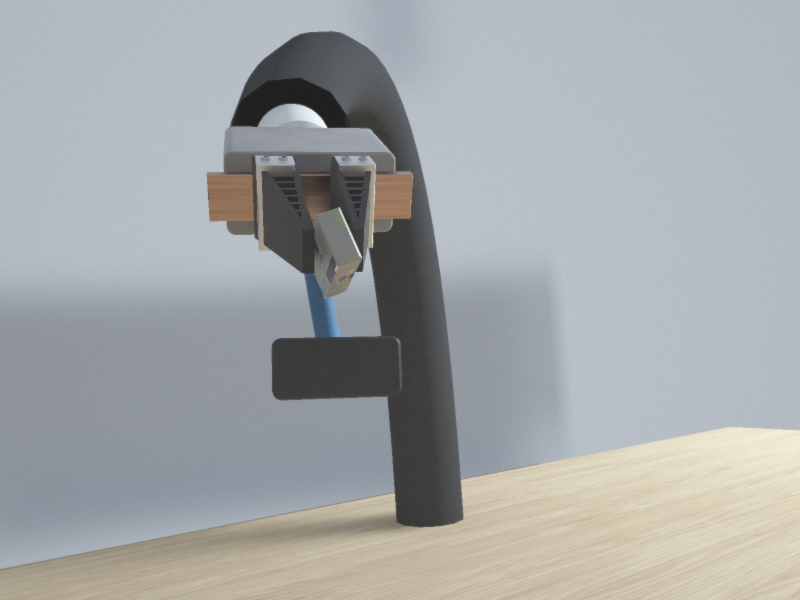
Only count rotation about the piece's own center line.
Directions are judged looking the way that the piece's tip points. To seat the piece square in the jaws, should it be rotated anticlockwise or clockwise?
Anticlockwise
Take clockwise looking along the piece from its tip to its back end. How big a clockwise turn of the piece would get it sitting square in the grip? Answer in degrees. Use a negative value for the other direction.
18.9
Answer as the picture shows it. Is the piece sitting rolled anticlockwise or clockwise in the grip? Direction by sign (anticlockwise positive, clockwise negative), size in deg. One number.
18.9
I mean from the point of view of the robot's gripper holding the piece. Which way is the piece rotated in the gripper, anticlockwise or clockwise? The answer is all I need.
Clockwise
